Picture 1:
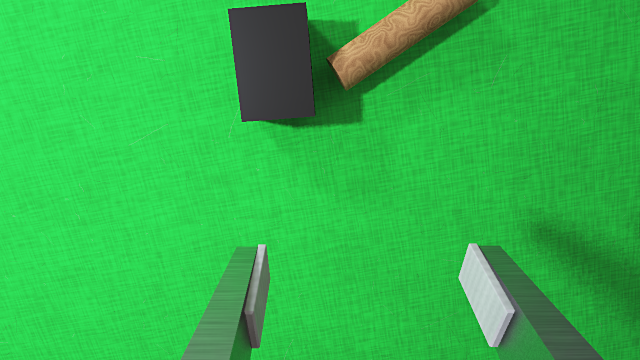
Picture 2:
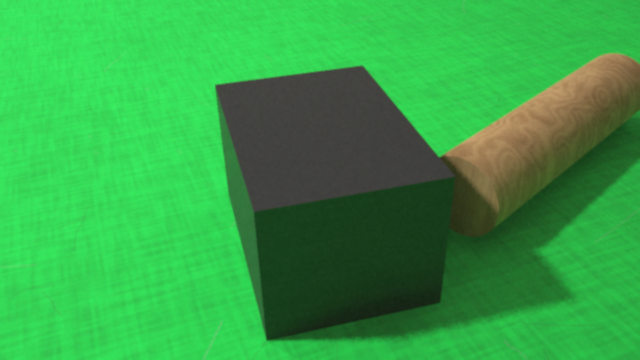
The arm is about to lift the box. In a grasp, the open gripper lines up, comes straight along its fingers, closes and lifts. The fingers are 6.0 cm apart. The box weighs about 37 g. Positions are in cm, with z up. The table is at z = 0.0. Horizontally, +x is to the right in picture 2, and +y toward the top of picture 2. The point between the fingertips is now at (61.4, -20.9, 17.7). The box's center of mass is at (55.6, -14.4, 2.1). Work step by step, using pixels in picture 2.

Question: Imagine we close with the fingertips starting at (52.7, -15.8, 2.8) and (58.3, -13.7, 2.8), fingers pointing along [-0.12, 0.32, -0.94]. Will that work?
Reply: Open fingertips: (213, 197) and (408, 154)
Their height above the table: 2.8 cm
Way in: clear.
The fingers overlap it by 1.8 cm from their tips.
Width at the pads: 5.0 cm
Once gripped, the pads press on it about 5° from head-on.
Weight: about 37 g
Center of mass: (320, 186)
The pads can hold that.
Answer: Yes.
